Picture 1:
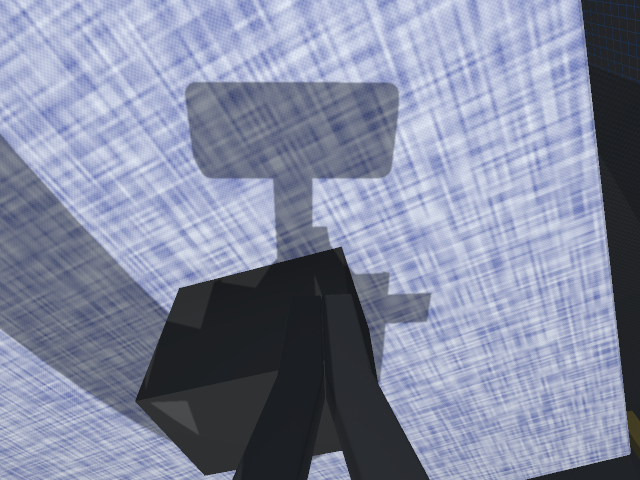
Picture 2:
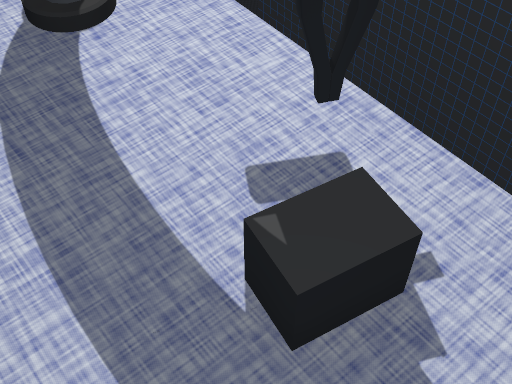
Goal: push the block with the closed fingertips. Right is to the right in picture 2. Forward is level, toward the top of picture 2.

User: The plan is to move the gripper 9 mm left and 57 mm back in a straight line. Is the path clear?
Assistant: Yes
